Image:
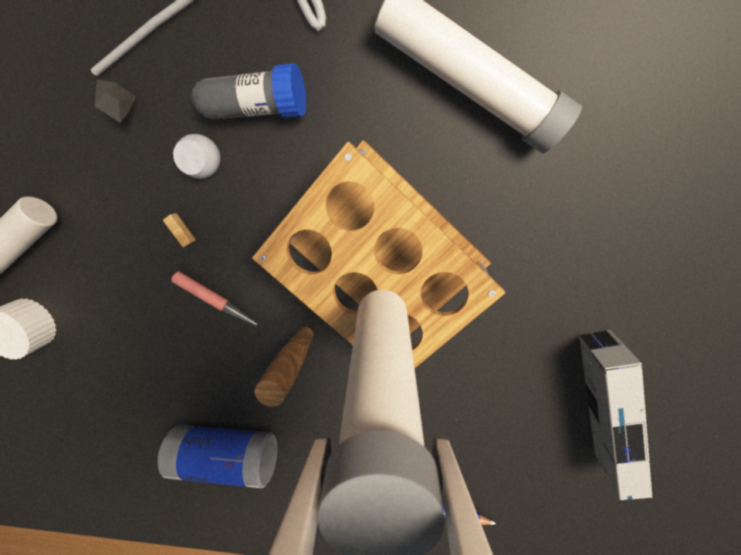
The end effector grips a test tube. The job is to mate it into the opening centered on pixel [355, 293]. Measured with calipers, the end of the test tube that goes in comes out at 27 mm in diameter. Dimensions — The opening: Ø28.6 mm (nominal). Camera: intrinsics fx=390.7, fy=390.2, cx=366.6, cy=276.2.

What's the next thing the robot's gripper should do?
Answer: Tilt the test tube's tail end 6 degrees to the left, pivoting on its tip. Move the test tube 18.3 mm to the left and 5.8 mm further from the camera. Then guide it straight in.
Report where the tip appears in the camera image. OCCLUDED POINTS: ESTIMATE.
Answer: [382, 311]
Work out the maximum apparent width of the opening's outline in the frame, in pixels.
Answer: 46 px
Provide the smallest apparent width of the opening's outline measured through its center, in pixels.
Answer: 42 px
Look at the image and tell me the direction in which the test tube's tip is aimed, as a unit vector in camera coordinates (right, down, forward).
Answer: [0.04, -0.34, 0.94]
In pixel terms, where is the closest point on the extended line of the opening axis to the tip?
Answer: [348, 309]
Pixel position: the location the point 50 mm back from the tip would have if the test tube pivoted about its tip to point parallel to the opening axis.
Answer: [370, 359]
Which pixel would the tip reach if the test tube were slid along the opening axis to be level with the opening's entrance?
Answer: [386, 295]
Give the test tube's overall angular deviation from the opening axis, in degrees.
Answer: 6 degrees
